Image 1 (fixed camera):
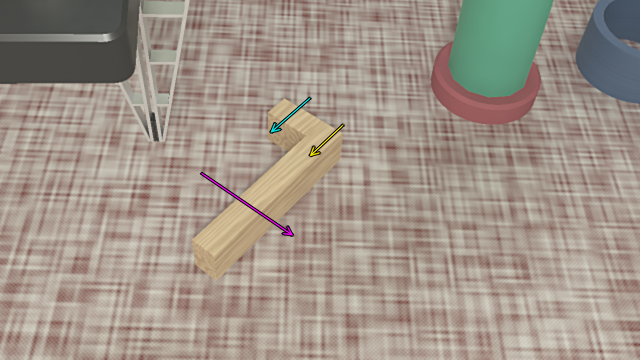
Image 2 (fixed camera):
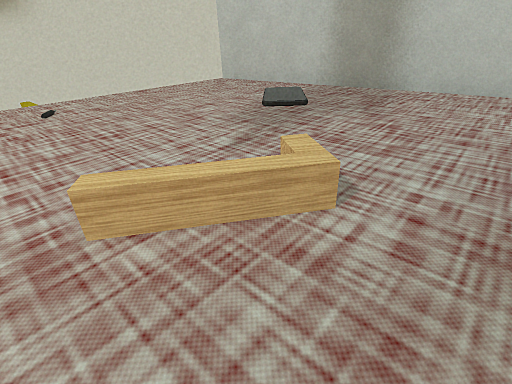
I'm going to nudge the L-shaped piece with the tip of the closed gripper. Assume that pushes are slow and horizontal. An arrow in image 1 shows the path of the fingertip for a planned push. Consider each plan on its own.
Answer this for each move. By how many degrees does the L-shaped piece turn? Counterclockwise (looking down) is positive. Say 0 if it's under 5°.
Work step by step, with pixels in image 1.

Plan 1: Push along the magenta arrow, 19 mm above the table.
Center of mass: (277, 182)
Path: (201, 173) to (292, 234)
Looking along the push, its line passes 32 mm right of the center of mass.
Pushing on the right turns it counterclockwise.
Answer: 35

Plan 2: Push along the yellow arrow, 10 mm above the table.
Center of mass: (277, 182)
Path: (342, 125) to (310, 155)
The line of the push goes through the center of mass.
That leaves almost no lever to turn it.
Answer: 0
